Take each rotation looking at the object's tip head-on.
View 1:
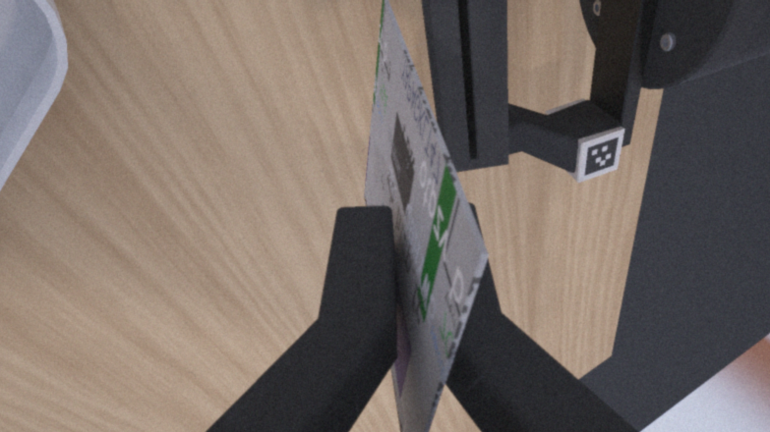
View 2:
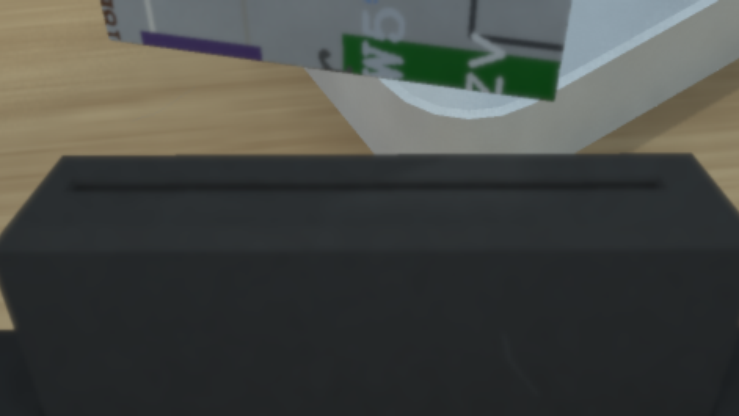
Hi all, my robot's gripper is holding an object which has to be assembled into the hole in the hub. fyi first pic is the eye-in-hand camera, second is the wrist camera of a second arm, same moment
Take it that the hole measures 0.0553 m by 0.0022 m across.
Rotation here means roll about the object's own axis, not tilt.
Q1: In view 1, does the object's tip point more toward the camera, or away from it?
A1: away

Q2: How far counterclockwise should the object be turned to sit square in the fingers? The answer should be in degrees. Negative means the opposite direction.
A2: -9
